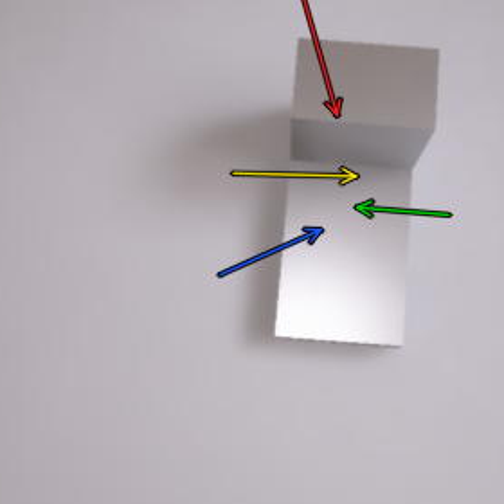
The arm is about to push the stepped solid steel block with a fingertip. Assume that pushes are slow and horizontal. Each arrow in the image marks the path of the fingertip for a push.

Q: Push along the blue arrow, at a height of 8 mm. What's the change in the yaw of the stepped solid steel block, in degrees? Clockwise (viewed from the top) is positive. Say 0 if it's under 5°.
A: -16

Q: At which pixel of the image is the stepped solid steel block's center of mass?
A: (352, 168)

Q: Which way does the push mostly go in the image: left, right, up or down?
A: right

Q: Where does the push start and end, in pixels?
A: From (219, 274) to (320, 229)
